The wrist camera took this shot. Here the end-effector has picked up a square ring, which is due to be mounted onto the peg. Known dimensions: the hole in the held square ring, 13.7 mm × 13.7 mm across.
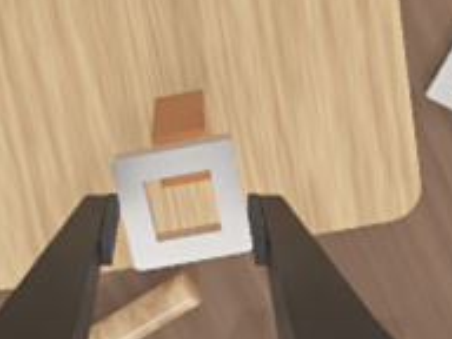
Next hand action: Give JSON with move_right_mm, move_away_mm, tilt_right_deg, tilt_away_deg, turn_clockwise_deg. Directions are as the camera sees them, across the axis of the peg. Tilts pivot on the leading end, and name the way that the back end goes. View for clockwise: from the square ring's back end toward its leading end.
{"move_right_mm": 0.1, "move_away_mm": 0.0, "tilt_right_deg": 0, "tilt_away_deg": 0, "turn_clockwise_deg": 0}

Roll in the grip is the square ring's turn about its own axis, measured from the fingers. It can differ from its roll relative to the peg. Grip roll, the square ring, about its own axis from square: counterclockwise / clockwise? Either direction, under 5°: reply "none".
counterclockwise
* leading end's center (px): (182,197)
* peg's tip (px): (183,161)
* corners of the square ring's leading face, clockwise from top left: (111,153), (230,131), (251,240), (137,261)
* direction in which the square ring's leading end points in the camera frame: [0.00, -0.32, 0.95]
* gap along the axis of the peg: 21.0 mm
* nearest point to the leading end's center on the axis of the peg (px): (183,197)
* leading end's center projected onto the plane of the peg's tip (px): (182,161)
